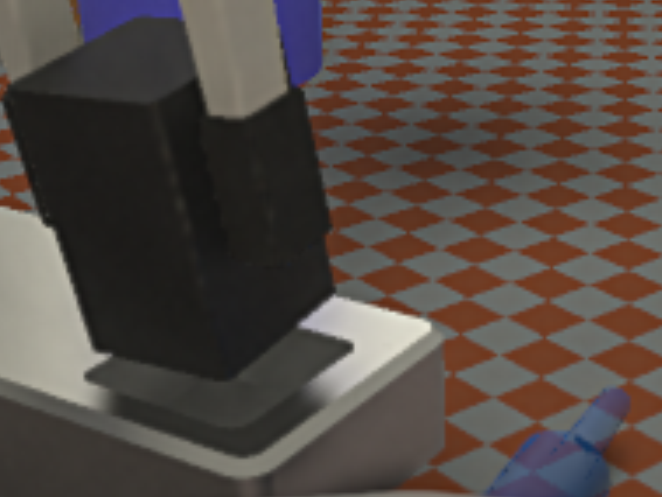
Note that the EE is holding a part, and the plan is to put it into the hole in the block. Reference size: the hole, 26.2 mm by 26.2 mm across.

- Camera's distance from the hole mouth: 18.9 cm

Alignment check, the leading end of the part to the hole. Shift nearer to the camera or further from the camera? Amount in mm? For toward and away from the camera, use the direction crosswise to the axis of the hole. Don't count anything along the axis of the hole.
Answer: 1.0 mm nearer
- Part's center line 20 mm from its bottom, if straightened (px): (200, 171)

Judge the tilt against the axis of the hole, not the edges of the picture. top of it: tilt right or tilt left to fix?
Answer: right

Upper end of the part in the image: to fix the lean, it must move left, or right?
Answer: right
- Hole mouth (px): (221, 360)
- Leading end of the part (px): (215, 320)
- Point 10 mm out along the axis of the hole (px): (214, 290)

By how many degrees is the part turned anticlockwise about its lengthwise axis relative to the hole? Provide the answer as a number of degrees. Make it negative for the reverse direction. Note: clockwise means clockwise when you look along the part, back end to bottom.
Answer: -1
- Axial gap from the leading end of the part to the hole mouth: 5.3 mm
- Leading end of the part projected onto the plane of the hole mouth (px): (219, 357)
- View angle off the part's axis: 62°

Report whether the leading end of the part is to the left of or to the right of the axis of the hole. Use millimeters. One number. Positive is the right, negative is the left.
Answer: -0.2
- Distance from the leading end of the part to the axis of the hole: 1.0 mm
